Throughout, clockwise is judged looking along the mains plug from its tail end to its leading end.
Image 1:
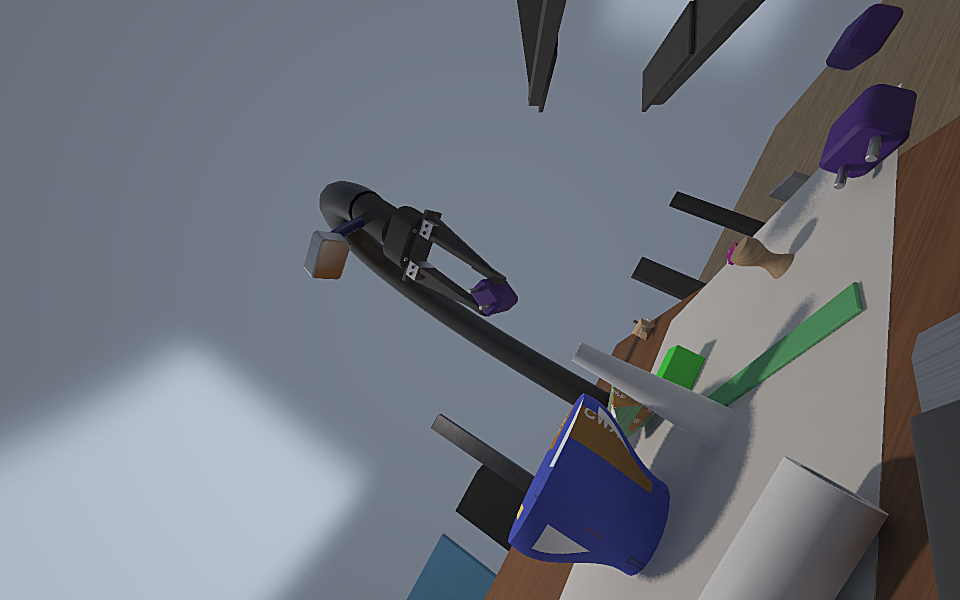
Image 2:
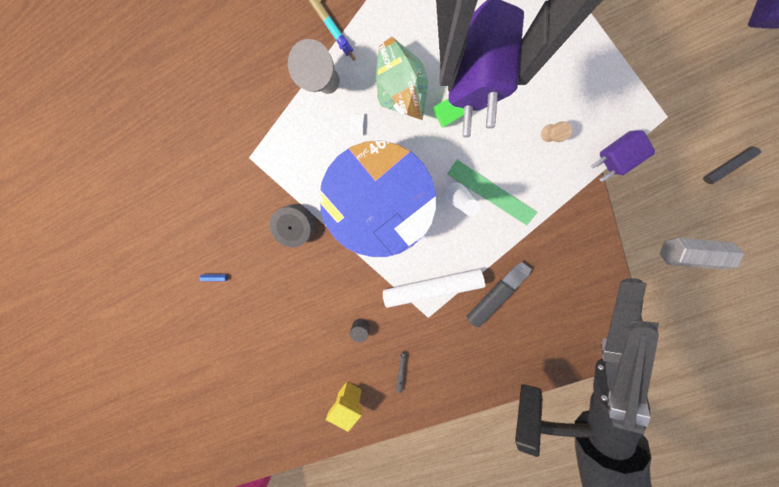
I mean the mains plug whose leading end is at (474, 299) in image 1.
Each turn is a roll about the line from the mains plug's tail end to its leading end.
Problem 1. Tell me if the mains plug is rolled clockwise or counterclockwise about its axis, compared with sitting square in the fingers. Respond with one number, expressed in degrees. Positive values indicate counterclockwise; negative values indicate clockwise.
23

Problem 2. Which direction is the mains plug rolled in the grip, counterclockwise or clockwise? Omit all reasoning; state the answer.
Counterclockwise
